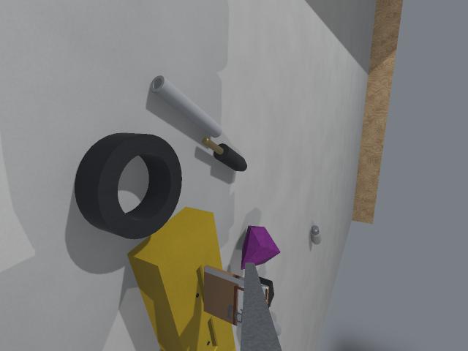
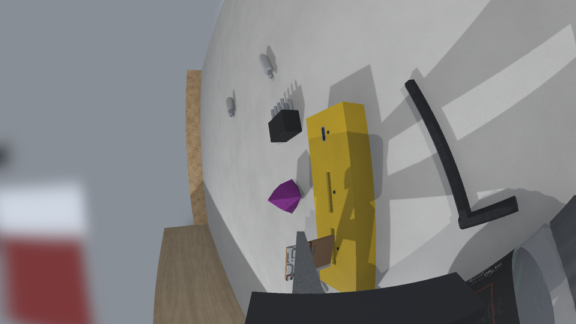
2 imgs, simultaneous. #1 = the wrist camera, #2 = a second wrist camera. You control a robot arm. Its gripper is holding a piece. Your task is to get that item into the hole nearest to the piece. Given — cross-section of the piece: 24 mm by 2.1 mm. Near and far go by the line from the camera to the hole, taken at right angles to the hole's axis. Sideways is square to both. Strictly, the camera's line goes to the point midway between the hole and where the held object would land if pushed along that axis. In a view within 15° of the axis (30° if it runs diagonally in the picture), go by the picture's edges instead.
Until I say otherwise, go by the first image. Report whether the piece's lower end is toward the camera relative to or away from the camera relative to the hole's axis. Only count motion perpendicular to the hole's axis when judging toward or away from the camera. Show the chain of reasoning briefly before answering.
The first image: leading end at x=204, y=288, hole at x=202, y=287
The second image: leading end at x=331, y=250, hole at x=333, y=246
Let g be the gap along the axis, d the offset away from the first image's camera, and s the offset downward in the first image
s ≈ -0.2 mm
In the first image it looks 1.0 mm out along the axis: 0.87 g + 0.48 d = 1.0
In the second image it looks 2.3 mm across the axis (down is positive): -0.99 d - 0.14 s = 2.3
Solving: g = 2.4 mm, d = -2.3 mm
Answer: Toward
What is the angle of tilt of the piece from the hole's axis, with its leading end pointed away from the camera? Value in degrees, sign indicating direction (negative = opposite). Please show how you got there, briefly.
Leading end at x=204, y=288
20 mm back along its center line: x=241, y=302
If it were straight, that would be at x=241, y=302
The difference has a component of 0.2 px away from the camera
At about 0.81 px/mm, that's 0.2 / 0.81 = 0.2 mm
Its back end leans asin(0.2 / 20) = 1° that way, so its leading end points toward the camera
Answer: -1
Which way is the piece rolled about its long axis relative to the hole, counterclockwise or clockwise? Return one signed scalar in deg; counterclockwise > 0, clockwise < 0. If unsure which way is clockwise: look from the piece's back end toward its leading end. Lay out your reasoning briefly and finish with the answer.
Across its leading end, its midline runs from x=204, y=309 to x=205, y=265
Matched to the hole, that would run from x=208, y=305 to x=201, y=269
So it's rolled about 15° clockwise
Answer: -15
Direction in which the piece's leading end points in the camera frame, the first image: [-0.87, -0.13, 0.47]
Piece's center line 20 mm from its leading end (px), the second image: x=304, y=259
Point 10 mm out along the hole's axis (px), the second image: x=320, y=251
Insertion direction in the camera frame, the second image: [0.89, -0.07, 0.45]
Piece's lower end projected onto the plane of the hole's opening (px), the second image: x=334, y=249
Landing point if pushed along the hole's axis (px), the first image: x=200, y=286
